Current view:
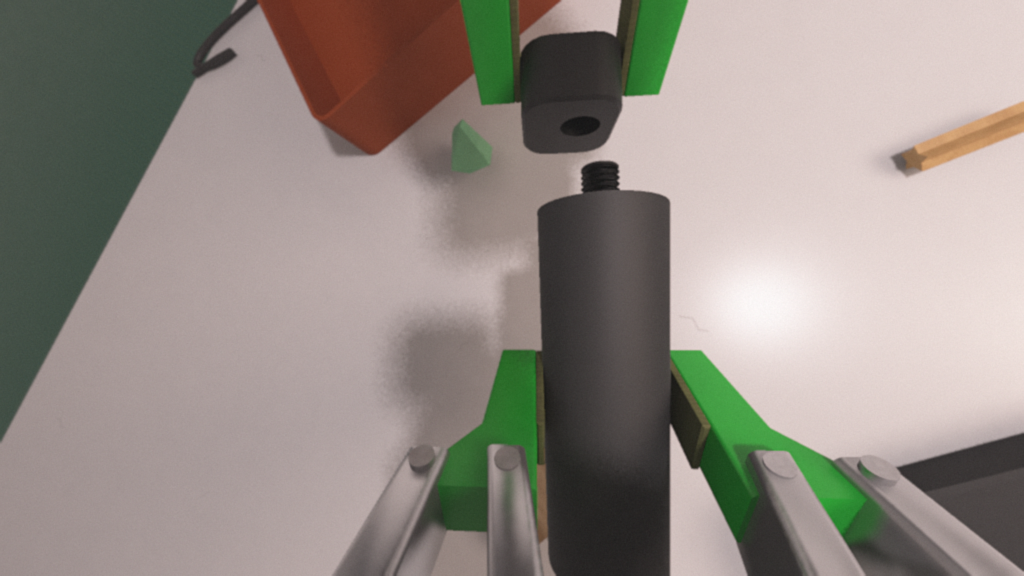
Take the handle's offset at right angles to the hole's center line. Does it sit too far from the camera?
No.
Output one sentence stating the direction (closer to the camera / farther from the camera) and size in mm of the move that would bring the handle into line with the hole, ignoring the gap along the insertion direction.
Move it 1.3 mm farther from the camera.
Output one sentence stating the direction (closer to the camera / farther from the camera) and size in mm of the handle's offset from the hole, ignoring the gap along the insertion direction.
The handle is 1.3 mm closer to the camera.
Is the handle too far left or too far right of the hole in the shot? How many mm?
Right, 4.8 mm
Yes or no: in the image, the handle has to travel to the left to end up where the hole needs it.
Yes
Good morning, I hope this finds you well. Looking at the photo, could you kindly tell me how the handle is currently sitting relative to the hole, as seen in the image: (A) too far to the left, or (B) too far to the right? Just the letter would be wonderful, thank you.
B
